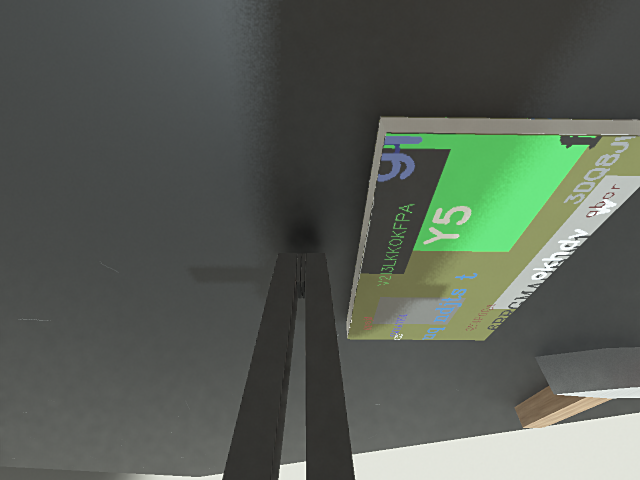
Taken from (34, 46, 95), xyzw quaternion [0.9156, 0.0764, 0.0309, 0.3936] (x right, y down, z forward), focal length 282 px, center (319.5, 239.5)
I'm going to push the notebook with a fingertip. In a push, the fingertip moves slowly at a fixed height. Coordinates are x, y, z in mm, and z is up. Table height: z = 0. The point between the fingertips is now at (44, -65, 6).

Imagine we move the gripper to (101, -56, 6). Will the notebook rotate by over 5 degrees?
No
